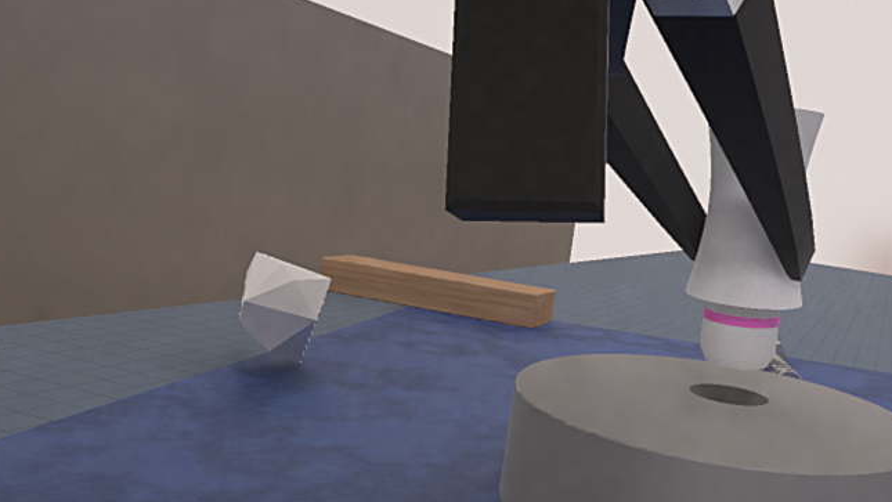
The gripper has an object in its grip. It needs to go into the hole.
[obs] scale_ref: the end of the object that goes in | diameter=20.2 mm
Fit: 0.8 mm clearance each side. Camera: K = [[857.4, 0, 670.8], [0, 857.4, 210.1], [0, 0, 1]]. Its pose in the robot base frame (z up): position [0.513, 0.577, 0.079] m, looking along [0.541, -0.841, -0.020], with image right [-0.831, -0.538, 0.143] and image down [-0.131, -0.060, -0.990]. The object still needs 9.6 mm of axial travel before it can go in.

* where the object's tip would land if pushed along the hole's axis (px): [730, 397]
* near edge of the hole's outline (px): [727, 403]
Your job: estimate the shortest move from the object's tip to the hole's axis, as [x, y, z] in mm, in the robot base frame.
[1.9, -2.2, 0.0]
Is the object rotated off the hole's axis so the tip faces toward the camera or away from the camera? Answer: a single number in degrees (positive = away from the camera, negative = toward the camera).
+3
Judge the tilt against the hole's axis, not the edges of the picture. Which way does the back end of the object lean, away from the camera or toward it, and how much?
Toward the camera, 3 degrees.
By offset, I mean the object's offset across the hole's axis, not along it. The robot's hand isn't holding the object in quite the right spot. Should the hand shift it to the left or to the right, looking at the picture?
It should shift it to the left.
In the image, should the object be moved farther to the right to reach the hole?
No
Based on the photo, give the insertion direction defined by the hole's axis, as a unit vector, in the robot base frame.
[0.00, 0.00, -1.00]
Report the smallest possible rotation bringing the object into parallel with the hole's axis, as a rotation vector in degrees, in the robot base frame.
[3, 0, 0]
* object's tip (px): [736, 361]
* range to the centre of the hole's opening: 23.8 cm
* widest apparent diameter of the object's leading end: 62 px
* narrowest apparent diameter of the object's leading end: 15 px
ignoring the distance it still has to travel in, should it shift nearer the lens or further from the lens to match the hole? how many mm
further from the lens, 2.8 mm
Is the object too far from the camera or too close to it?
Too close to the camera, by 2.8 mm.
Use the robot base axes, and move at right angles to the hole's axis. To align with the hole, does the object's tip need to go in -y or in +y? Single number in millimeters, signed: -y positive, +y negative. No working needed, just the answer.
+2.2
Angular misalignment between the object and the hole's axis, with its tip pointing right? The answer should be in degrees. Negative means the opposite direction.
+2
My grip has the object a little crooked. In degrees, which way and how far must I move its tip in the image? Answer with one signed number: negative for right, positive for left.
2°
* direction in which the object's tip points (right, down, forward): [-0.11, 0.99, 0.07]
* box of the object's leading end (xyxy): [705, 353, 767, 370]
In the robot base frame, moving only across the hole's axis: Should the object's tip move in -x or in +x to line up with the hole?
+x
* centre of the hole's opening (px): [728, 394]
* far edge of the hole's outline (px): [730, 386]
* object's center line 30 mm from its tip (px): [748, 250]
